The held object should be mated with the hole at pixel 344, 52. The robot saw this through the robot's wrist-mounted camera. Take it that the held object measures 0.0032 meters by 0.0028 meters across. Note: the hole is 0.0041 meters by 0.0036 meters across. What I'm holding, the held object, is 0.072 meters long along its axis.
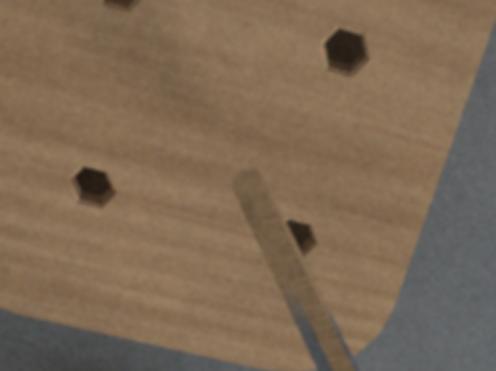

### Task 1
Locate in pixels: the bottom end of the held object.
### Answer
[247, 181]

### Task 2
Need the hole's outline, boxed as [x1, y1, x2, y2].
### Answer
[323, 30, 365, 73]

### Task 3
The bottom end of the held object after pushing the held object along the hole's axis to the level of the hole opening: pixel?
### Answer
[250, 148]

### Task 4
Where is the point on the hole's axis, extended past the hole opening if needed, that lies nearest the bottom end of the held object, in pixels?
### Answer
[344, 82]

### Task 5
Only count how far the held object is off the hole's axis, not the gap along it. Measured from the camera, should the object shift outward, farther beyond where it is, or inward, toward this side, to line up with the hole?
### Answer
Inward

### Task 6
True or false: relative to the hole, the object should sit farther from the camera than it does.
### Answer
False

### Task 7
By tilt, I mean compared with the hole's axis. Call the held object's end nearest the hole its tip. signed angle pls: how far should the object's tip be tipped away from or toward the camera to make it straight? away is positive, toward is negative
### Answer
+4°

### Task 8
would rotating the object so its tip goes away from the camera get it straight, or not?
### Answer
yes

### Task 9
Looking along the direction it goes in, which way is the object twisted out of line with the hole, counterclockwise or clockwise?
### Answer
It's twisted 20° counterclockwise out of line.

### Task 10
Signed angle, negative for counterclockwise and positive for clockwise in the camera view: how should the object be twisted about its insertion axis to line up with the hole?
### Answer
20°

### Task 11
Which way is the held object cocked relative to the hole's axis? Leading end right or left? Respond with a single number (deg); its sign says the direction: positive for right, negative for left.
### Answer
-19

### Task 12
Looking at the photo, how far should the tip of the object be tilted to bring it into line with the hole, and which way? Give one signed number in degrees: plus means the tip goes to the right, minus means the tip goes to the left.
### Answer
19°

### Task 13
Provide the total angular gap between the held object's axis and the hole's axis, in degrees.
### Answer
19
